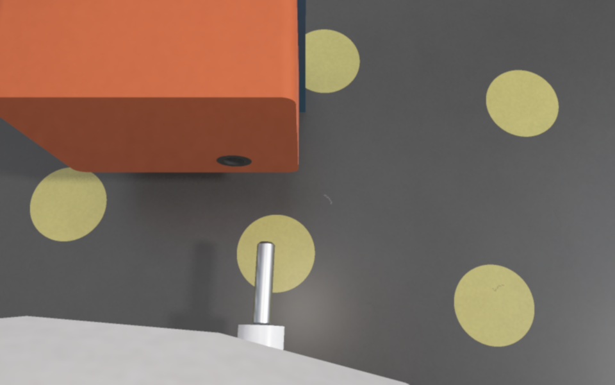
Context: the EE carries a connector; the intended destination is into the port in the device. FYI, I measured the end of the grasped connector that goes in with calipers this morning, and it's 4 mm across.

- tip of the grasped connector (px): (266, 242)
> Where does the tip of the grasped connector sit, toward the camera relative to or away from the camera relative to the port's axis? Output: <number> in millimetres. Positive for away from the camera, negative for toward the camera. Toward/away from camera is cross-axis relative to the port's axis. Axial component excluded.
8.5
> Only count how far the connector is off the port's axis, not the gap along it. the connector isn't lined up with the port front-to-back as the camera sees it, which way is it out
back, away from the camera
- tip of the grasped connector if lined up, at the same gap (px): (231, 234)
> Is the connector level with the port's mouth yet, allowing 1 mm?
no
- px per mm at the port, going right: 4.7
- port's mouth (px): (234, 161)
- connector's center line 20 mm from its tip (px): (260, 335)
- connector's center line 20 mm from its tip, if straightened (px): (264, 335)
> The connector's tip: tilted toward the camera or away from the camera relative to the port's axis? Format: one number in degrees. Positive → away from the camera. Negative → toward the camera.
0.1
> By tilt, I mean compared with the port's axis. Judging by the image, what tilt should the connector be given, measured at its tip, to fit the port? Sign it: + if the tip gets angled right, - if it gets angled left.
-2.2°
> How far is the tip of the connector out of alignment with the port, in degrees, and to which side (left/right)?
2.2 degrees, right
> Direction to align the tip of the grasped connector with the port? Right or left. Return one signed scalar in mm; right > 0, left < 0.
-7.5
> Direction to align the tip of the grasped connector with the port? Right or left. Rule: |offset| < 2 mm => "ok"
left
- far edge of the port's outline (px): (234, 164)
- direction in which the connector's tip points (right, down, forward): [0.04, -0.96, 0.27]
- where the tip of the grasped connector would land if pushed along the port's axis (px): (267, 173)
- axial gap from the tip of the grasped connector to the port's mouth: 16.0 mm
